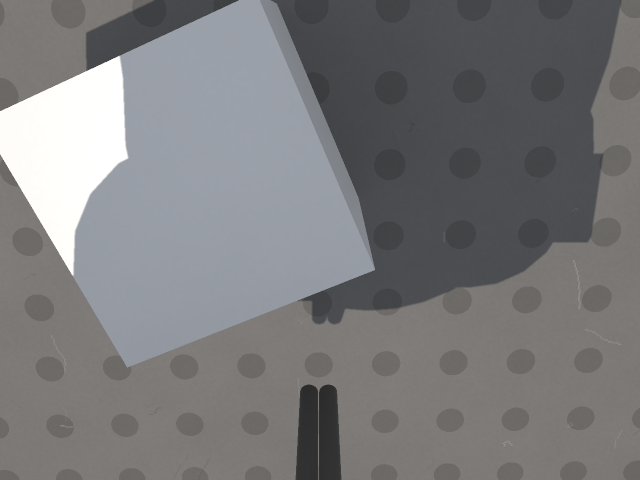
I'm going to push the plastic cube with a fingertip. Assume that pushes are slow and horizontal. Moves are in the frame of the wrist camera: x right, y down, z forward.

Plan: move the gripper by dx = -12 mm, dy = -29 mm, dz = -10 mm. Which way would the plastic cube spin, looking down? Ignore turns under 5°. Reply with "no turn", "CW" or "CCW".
no turn

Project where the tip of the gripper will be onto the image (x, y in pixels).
(249, 254)
